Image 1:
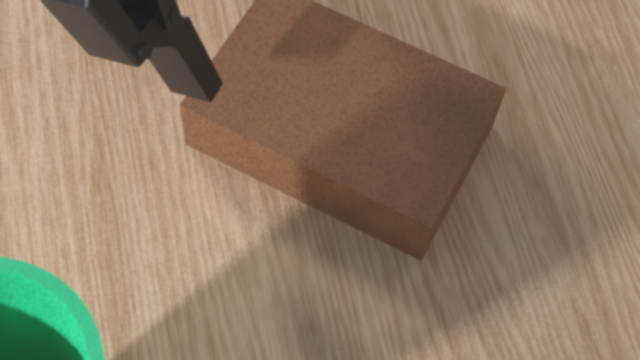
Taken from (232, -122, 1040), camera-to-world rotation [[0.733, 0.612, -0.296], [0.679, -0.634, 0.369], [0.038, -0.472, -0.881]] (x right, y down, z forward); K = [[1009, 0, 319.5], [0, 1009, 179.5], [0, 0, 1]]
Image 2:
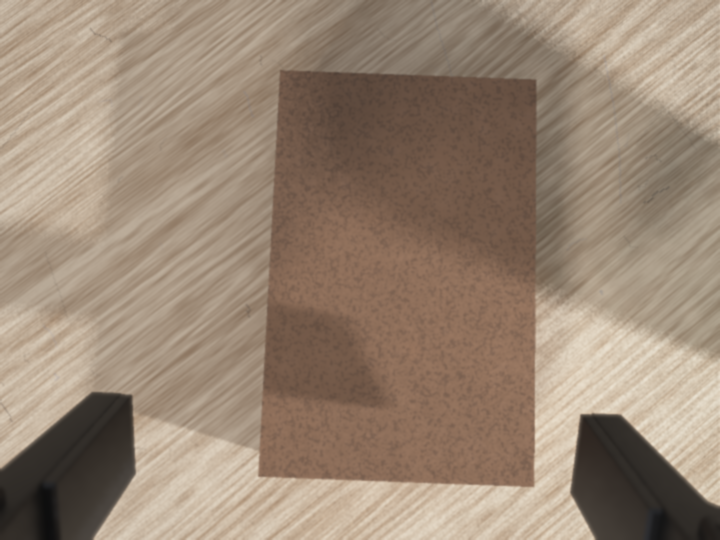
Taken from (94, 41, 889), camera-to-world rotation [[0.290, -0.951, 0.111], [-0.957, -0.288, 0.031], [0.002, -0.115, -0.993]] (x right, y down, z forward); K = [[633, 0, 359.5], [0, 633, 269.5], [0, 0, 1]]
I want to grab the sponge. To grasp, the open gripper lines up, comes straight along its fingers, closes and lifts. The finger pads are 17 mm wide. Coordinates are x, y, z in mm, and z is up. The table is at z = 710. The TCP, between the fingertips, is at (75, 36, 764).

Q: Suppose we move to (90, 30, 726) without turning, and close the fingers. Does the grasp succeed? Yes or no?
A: Yes

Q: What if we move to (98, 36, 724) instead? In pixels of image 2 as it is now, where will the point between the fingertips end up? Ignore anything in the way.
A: (380, 335)

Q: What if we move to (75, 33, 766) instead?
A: (368, 450)

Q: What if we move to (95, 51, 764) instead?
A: (310, 322)

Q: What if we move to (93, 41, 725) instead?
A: (355, 347)
